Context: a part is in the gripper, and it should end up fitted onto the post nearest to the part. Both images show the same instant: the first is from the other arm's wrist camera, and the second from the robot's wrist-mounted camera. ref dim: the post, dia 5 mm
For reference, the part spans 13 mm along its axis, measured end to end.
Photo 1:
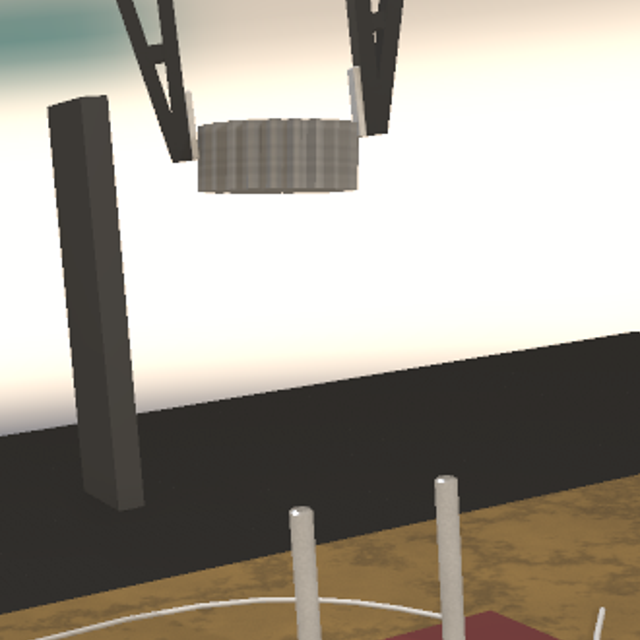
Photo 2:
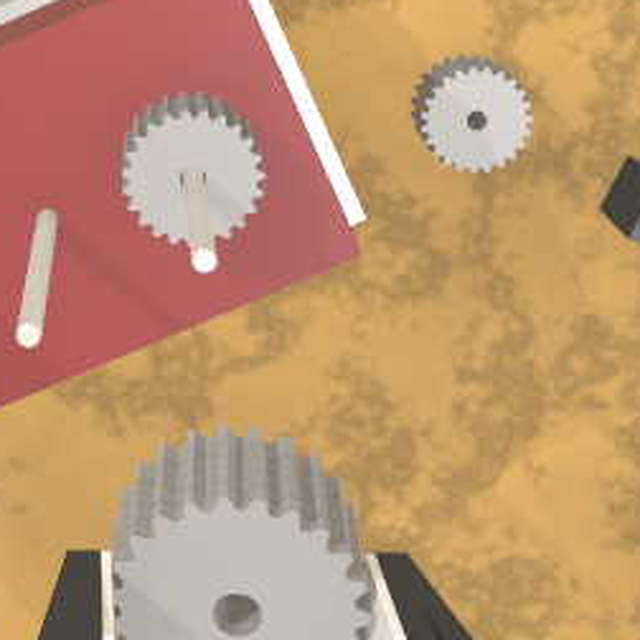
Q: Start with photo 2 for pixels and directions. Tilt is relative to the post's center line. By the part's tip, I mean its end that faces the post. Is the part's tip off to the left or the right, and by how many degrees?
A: The right, 5°
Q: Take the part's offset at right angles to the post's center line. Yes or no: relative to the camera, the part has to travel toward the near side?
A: Yes
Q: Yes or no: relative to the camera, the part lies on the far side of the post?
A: Yes
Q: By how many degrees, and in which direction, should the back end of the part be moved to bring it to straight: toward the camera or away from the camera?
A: 2°, toward the camera
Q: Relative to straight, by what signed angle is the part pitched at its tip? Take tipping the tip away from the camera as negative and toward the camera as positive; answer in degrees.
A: +2°
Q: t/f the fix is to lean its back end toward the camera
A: true
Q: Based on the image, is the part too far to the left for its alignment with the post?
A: Yes
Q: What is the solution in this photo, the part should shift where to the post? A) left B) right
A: B
